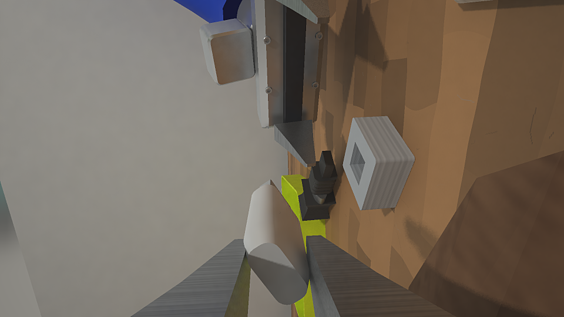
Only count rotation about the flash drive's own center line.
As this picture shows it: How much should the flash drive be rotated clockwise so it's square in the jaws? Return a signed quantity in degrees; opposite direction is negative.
+32
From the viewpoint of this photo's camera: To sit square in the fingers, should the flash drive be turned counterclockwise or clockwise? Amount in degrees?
clockwise, 32 degrees
